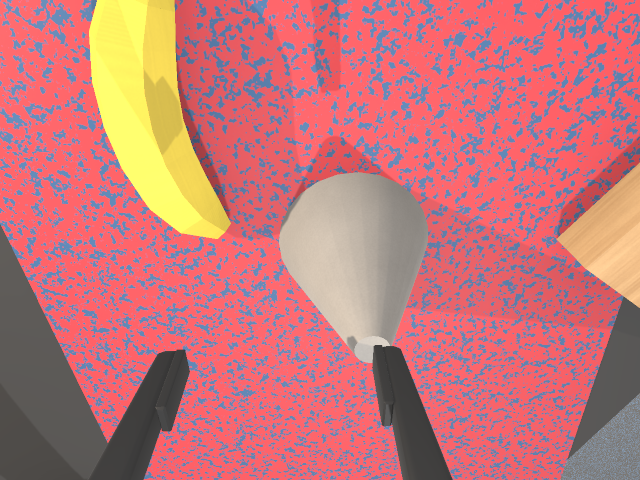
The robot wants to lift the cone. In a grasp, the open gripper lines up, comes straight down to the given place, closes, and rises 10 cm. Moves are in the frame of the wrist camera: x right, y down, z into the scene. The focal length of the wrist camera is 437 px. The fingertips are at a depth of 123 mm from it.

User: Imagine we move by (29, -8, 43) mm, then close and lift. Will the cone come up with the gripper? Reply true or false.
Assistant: true

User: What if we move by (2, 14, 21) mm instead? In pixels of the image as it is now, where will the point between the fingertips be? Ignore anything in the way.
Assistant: (292, 382)

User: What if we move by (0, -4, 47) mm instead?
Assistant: (291, 315)
